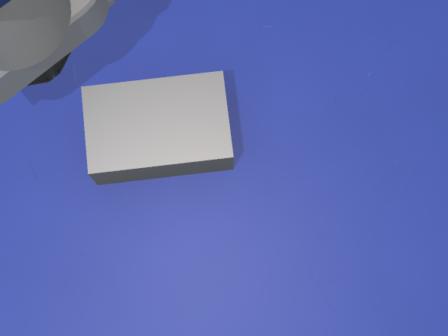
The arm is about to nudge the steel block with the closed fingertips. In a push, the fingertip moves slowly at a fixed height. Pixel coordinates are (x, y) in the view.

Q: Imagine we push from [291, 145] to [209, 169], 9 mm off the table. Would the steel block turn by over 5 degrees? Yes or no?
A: Yes

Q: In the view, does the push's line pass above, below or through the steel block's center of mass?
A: Below it

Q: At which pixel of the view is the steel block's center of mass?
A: [159, 129]

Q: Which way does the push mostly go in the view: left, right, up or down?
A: left
